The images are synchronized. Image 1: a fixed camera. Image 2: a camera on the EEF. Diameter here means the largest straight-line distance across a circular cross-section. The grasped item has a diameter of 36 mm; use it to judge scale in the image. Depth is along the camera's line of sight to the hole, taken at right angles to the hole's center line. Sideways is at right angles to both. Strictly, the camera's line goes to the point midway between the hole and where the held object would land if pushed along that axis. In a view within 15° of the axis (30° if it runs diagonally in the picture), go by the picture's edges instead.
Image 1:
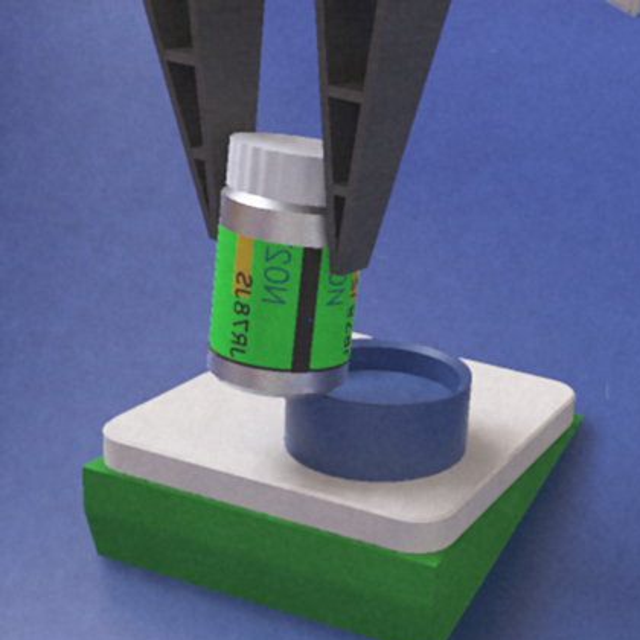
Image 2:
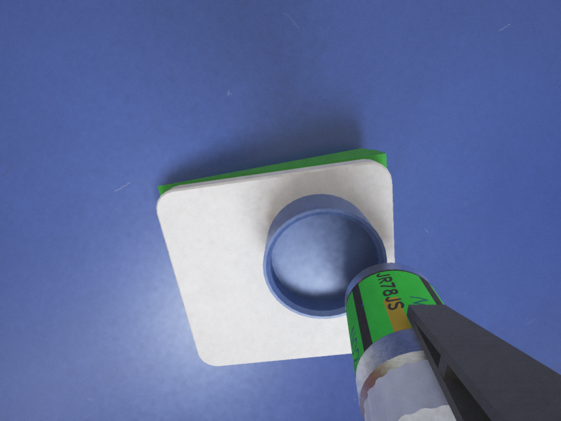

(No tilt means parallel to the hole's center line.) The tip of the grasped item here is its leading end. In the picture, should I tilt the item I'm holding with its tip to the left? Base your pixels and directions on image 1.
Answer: No

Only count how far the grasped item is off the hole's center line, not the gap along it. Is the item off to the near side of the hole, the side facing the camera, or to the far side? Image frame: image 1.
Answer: near

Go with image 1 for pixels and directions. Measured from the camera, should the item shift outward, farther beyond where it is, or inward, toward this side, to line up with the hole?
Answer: Outward

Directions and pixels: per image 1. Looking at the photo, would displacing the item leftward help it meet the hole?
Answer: No

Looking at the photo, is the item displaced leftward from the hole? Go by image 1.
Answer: Yes

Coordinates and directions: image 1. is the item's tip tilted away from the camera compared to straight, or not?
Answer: no

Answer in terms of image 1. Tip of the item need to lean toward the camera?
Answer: No
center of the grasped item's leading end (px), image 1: (277, 378)
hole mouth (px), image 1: (380, 369)
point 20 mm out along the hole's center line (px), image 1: (384, 303)
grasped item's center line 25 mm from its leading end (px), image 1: (286, 288)
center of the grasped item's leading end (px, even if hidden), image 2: (387, 298)
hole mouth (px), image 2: (324, 267)
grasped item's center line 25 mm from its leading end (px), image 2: (403, 340)
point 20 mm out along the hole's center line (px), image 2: (330, 295)
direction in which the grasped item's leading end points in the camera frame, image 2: [0.12, -0.30, 0.95]
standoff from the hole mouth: 1.7 mm
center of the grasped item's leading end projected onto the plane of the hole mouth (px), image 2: (386, 296)
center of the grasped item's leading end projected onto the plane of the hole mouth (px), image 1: (277, 383)

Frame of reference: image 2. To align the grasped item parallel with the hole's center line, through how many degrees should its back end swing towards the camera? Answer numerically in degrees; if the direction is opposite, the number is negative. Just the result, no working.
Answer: -3

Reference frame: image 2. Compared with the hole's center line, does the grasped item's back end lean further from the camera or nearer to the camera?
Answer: nearer
